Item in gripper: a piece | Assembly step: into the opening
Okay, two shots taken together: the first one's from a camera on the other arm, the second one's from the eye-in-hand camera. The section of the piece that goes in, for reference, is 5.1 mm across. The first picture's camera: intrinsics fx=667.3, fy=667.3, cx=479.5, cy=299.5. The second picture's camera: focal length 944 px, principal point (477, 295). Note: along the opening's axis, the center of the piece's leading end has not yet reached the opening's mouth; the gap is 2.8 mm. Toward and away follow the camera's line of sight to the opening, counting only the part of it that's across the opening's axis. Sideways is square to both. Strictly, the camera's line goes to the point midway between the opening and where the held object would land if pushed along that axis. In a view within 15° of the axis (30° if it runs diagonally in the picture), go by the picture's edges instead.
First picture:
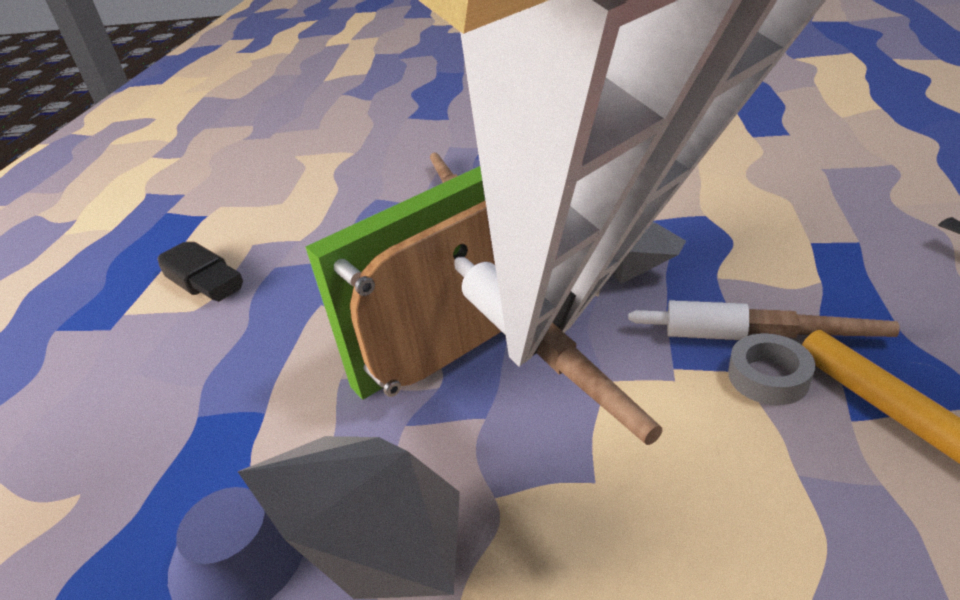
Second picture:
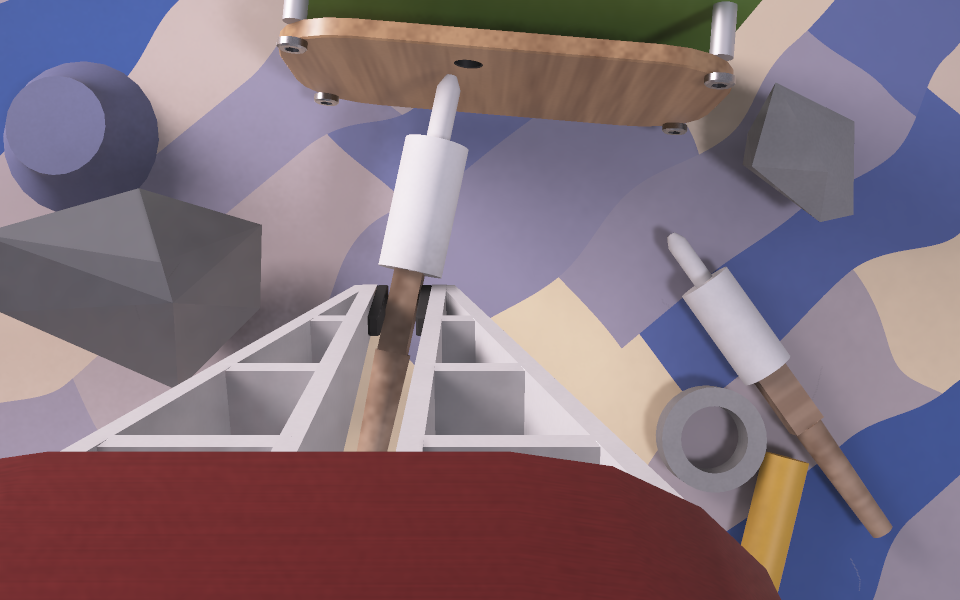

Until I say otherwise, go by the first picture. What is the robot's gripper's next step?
Swing the piece's back end 5.4° up in the image and 4.3° away from the camera, pivoting on its leading end. Move the piece 3 mm up in the image and 2 mm away from the camera. Then guide it straight in.
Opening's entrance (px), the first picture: (460, 252)
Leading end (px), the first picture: (457, 260)
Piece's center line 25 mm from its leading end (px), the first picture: (497, 296)
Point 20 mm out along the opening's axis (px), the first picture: (497, 276)
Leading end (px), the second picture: (451, 76)
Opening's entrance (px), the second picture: (468, 64)
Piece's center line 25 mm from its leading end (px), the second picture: (427, 188)
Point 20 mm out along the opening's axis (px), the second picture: (460, 155)
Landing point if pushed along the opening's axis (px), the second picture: (452, 63)
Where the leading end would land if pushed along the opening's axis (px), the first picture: (452, 257)
